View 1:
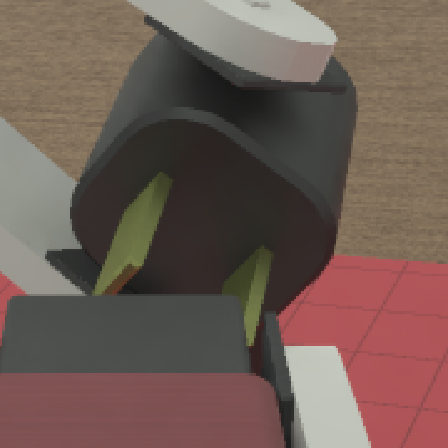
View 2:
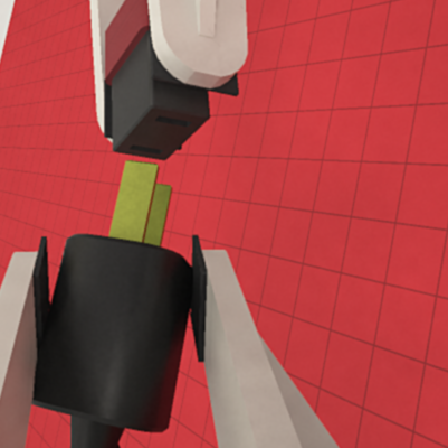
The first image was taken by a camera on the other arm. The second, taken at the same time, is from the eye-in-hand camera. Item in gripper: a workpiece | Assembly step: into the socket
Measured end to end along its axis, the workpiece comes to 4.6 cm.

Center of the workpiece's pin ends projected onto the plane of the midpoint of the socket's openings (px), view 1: [172, 355]
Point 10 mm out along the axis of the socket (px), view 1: [124, 306]
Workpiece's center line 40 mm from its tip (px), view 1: [233, 118]
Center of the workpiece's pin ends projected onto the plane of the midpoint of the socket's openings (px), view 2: [149, 145]
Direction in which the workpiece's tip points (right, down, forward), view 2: [0.21, -0.92, 0.33]
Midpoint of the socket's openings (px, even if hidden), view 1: [124, 357]
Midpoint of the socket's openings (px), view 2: [159, 136]
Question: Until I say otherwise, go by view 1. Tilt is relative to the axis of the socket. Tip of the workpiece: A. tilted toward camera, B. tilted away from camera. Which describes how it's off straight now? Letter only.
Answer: B
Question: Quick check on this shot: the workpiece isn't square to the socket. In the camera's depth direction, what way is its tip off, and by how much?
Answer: Away from the camera, 8.9°
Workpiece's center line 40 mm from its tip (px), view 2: [105, 384]
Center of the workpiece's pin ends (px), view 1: [170, 323]
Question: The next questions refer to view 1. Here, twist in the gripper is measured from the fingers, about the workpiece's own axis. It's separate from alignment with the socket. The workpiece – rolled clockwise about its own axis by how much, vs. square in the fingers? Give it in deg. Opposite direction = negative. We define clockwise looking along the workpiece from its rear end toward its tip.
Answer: -15.6
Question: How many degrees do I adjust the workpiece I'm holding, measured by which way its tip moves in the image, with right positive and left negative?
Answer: 12.2°
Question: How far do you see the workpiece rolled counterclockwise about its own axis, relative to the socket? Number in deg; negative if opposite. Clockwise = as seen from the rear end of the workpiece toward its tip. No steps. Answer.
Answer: 36.4
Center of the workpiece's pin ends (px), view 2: [150, 173]
